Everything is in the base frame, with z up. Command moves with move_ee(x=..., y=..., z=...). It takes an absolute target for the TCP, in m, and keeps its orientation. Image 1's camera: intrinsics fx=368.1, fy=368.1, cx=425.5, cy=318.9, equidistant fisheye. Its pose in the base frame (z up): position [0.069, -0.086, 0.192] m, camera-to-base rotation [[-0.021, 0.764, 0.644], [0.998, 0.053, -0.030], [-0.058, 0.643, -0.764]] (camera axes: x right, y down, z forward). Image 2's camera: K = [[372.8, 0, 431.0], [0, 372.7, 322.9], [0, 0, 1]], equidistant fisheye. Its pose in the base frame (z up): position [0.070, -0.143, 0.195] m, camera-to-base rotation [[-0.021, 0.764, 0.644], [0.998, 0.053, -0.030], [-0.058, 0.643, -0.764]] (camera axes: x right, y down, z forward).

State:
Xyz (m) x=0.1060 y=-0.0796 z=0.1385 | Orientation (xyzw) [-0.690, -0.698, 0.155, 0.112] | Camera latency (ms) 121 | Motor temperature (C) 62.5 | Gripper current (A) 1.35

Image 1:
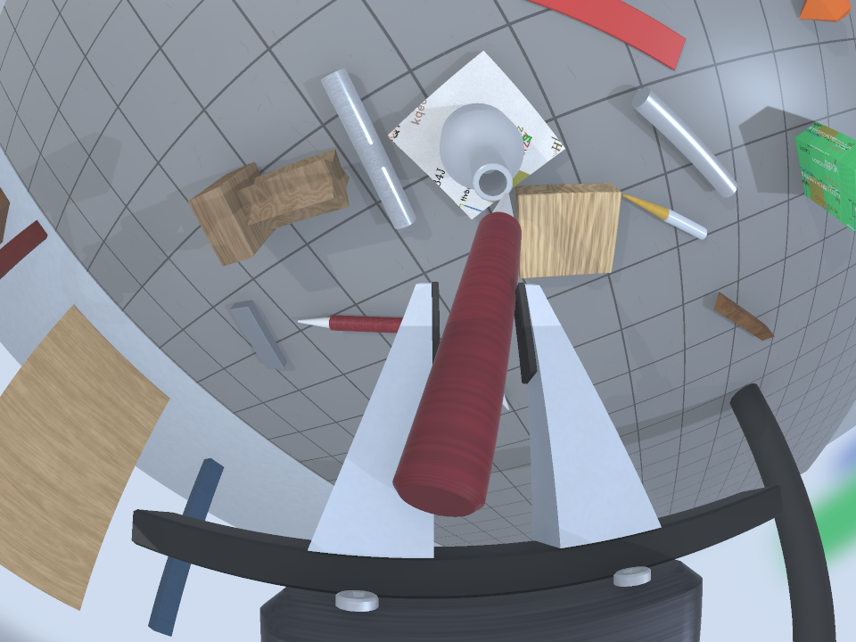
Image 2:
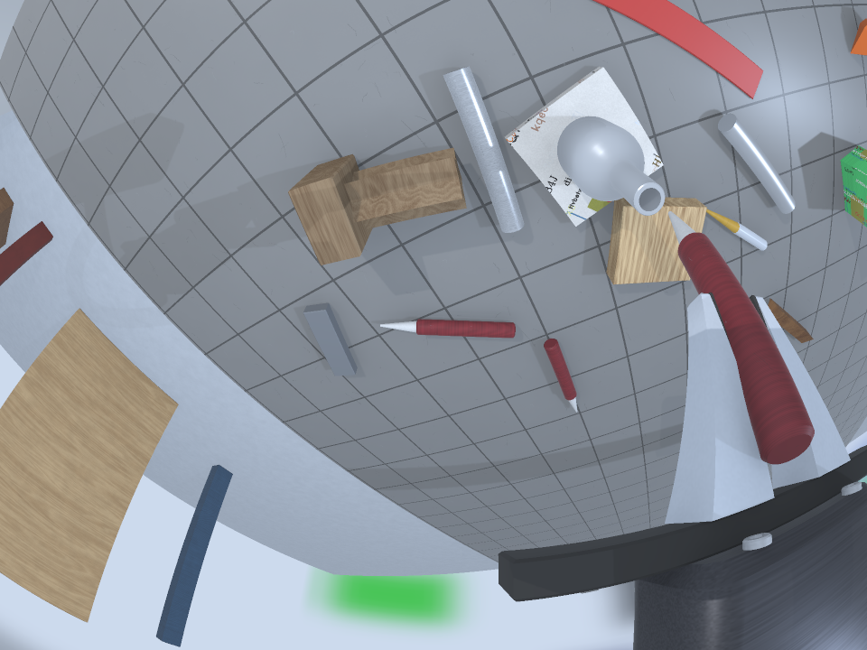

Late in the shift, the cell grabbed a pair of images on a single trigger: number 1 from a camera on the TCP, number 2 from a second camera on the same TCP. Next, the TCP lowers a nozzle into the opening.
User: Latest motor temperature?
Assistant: 62.5 C
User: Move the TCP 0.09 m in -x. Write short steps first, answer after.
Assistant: Now at x=0.1060 y=-0.0796 z=0.1385
Move by x=-0.0900 y=0.0000 z=0.0000
x: 0.1060 - 0.0900 = 0.0160
y: -0.0796 + 0.0000 = -0.0796
z: 0.1385 + 0.0000 = 0.1385
=> move_ee(x=0.0160, y=-0.0796, z=0.1385)
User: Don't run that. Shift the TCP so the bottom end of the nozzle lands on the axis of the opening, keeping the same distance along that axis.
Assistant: move_ee(x=0.1060, y=-0.0826, z=0.1385)
